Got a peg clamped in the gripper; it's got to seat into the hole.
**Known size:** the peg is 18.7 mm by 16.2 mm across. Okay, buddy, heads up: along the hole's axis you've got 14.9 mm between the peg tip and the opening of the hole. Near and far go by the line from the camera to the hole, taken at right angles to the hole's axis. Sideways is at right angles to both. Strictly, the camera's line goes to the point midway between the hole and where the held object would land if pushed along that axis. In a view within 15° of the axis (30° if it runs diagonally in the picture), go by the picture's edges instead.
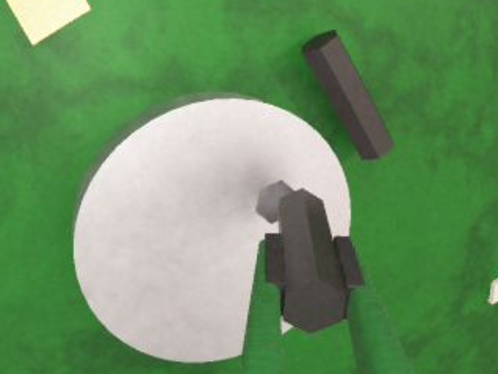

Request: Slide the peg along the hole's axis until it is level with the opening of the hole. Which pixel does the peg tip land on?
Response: (283, 196)
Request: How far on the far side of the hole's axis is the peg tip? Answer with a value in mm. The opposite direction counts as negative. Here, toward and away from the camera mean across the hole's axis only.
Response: 1
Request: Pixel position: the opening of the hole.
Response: (276, 202)
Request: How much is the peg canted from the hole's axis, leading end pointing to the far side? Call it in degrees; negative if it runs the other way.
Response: 15
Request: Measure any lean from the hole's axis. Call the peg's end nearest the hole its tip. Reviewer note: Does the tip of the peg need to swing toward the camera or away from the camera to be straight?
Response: The tip needs to swing 15° toward the camera.
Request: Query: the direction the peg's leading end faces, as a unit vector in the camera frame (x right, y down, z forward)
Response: [0.02, -0.38, 0.92]
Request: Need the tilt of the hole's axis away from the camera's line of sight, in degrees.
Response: 32
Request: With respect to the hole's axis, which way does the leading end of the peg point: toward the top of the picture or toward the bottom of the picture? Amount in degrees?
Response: 18 deg up
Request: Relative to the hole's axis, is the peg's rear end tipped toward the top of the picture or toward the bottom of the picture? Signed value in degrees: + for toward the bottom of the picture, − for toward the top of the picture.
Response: 18
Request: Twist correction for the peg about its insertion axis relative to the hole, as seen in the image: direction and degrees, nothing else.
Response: clockwise 11°
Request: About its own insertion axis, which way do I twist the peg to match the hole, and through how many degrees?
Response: Clockwise, through 11 degrees.
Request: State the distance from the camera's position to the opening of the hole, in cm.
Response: 18.7 cm
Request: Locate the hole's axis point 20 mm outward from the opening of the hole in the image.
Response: (298, 221)
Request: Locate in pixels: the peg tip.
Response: (300, 210)
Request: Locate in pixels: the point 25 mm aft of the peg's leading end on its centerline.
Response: (305, 244)
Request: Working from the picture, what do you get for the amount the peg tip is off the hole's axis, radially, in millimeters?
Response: 4
